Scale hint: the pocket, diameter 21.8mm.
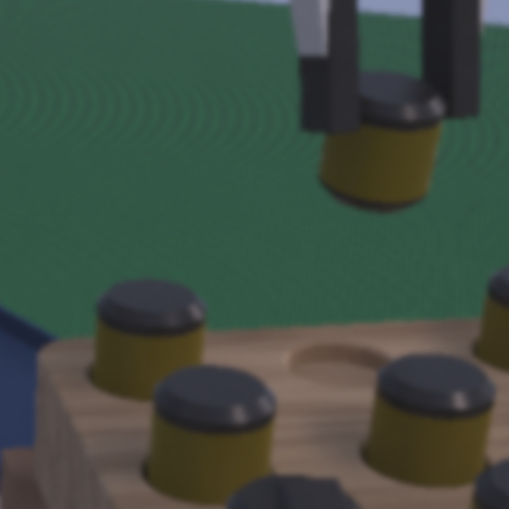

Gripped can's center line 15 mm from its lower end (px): (385, 116)
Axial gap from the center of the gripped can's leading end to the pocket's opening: 34.1 mm

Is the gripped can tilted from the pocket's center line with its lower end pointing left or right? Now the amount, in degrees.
3.3° left

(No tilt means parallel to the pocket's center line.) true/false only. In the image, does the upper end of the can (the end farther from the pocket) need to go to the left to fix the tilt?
true
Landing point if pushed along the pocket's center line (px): (348, 363)
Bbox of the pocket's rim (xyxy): [287, 341, 399, 388]
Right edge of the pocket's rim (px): (399, 371)
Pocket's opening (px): (343, 364)
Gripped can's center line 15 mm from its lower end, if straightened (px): (381, 113)
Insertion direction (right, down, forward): [-0.06, 0.87, 0.48]
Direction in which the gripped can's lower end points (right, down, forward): [-0.10, 0.82, 0.57]
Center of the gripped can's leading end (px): (370, 194)
